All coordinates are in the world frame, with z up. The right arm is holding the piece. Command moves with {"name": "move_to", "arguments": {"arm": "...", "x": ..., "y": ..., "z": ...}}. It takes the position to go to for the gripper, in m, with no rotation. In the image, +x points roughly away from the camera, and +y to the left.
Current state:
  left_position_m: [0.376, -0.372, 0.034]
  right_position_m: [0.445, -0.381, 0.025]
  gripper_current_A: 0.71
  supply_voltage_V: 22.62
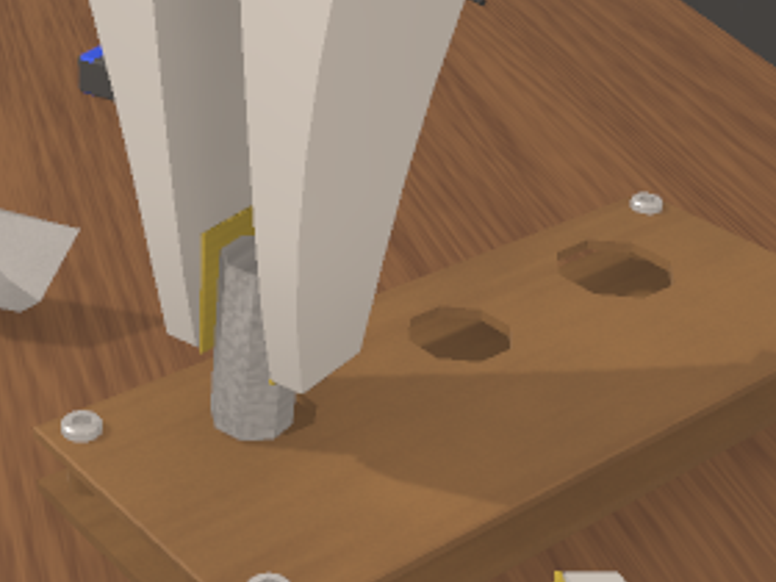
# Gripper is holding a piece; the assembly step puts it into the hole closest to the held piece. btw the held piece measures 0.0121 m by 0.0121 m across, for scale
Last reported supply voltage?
22.62 V
